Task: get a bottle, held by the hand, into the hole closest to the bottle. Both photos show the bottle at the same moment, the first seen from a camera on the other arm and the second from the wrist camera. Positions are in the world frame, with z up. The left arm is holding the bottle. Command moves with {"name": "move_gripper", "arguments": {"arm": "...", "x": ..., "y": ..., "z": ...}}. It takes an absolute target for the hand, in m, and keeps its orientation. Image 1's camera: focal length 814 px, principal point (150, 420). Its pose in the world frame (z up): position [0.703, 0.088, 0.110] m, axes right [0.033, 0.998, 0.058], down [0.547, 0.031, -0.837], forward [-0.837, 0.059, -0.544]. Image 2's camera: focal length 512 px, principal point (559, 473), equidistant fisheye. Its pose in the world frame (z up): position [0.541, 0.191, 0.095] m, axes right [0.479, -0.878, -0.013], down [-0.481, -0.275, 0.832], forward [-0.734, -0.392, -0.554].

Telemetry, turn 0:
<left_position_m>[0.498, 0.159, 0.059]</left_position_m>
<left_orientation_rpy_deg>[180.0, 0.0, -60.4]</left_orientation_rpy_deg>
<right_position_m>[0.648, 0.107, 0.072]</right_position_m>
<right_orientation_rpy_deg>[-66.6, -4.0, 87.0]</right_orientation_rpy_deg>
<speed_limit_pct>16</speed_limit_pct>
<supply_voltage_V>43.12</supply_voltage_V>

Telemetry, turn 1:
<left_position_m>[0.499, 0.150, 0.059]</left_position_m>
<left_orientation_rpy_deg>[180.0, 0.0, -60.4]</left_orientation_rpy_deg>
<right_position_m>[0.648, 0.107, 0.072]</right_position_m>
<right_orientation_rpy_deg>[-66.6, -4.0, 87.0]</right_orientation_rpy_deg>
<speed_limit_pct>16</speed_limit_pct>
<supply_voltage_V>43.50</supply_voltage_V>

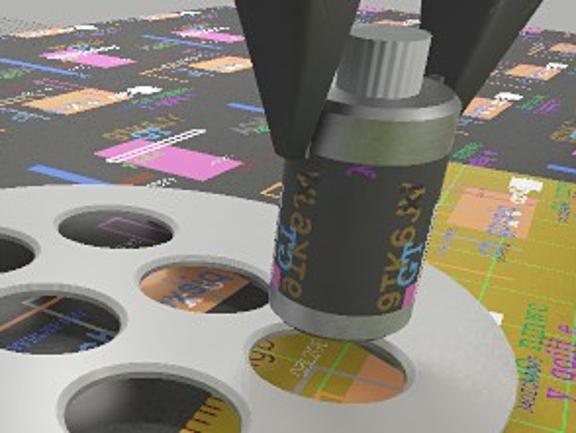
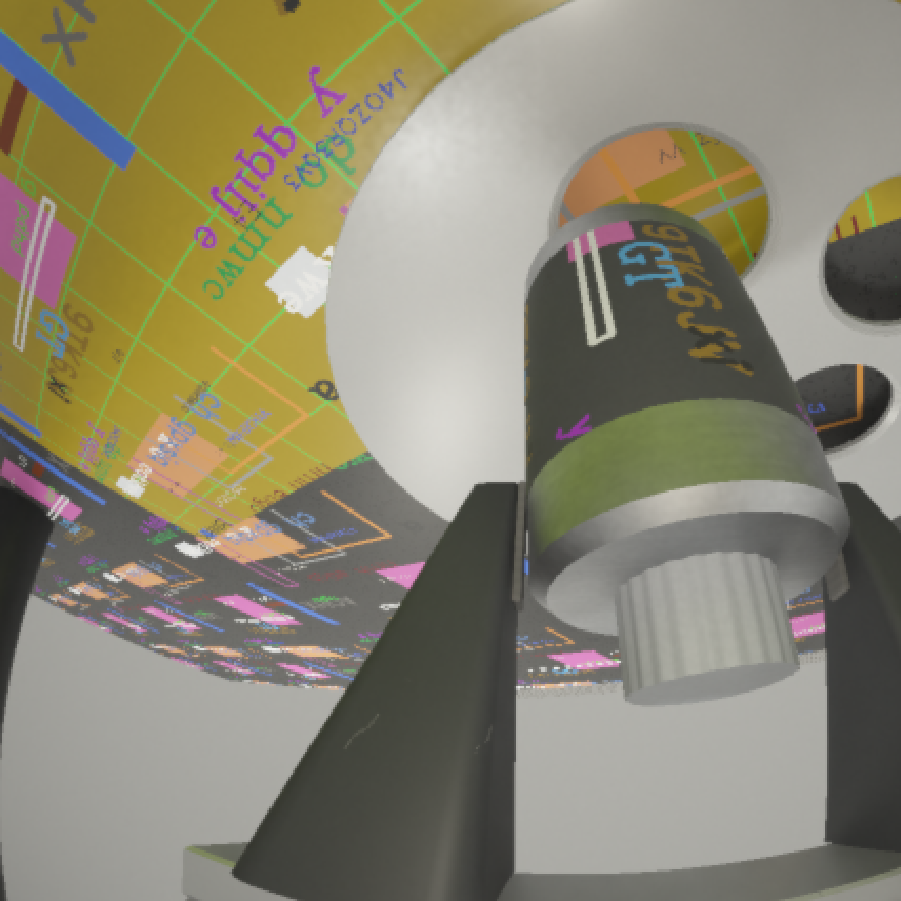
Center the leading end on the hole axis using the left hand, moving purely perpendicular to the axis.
{"name": "move_gripper", "arguments": {"arm": "left", "x": 0.510, "y": 0.147, "z": 0.059}}
